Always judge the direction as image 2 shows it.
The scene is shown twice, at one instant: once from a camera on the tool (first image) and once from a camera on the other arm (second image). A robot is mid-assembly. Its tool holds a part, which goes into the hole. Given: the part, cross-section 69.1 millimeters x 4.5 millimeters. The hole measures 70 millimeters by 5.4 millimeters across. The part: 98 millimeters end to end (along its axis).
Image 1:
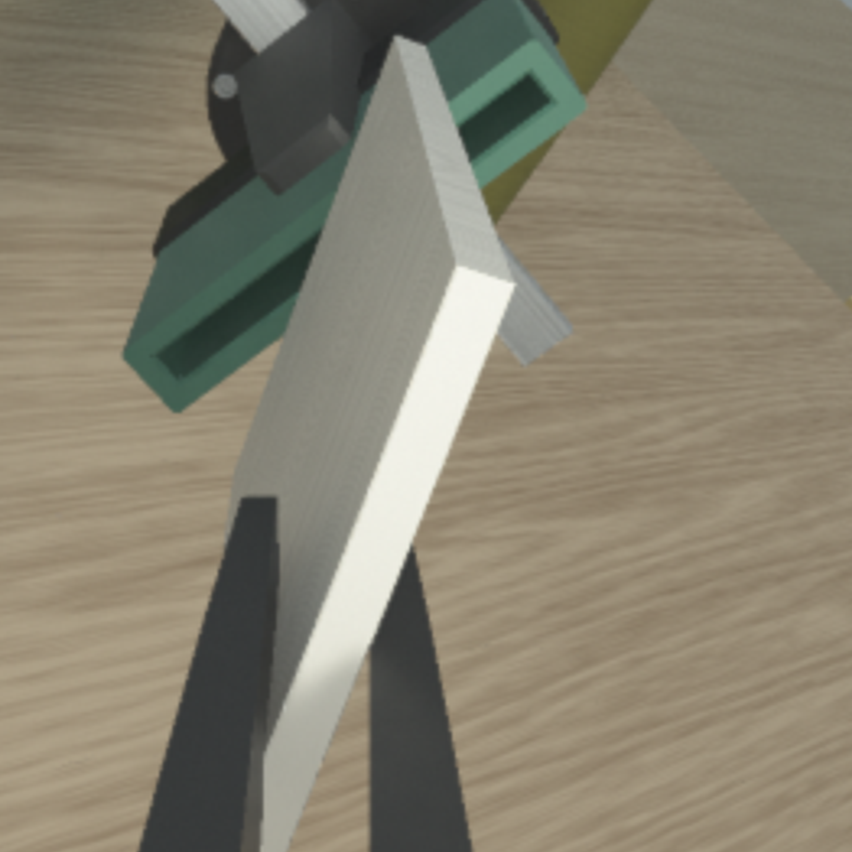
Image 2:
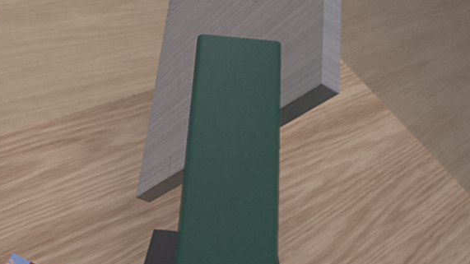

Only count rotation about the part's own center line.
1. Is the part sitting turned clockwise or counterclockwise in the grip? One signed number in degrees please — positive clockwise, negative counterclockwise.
-20
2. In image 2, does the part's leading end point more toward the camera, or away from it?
toward
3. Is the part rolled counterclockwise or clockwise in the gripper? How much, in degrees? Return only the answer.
counterclockwise, 20°
